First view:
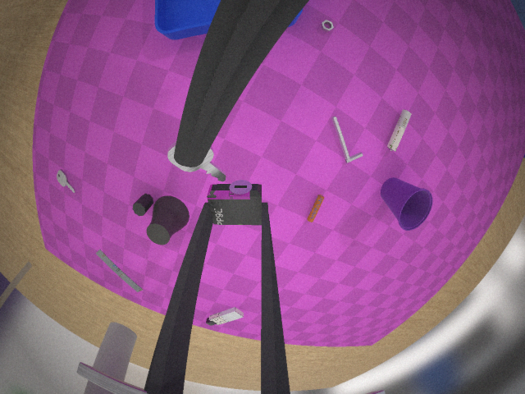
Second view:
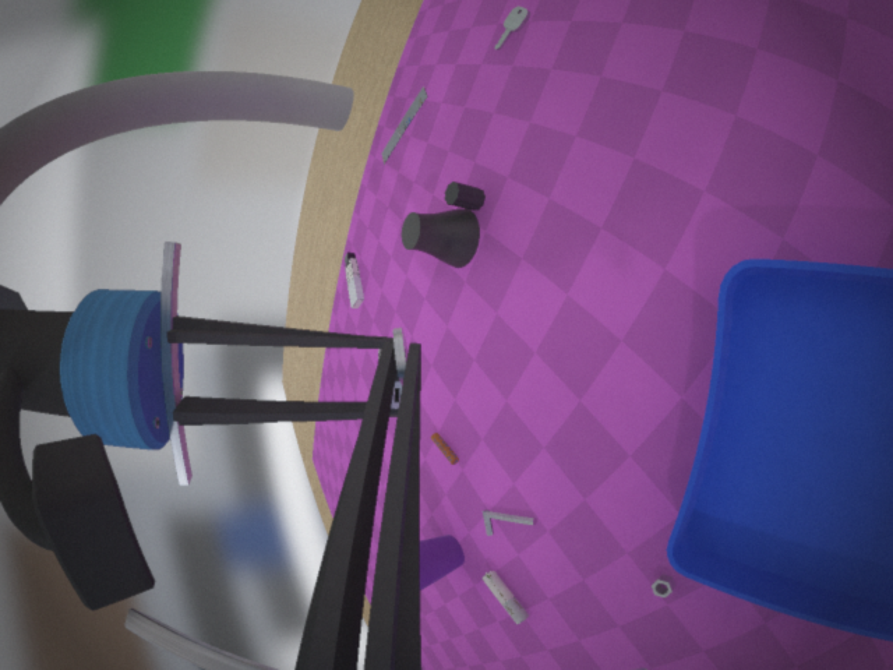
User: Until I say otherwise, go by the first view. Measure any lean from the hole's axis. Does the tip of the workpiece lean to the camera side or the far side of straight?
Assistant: It leans to the far side, by 17°.

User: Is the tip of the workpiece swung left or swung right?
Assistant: It's swung right.

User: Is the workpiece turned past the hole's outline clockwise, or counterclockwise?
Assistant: counterclockwise

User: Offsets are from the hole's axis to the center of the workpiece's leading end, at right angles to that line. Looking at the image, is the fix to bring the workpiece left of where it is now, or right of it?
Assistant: The fix is to bring it right.

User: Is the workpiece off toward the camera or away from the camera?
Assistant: away from the camera

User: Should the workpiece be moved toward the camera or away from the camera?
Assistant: toward the camera

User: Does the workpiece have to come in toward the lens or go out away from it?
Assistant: in

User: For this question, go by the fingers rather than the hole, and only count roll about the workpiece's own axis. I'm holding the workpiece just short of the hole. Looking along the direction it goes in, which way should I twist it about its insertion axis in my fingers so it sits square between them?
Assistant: Clockwise
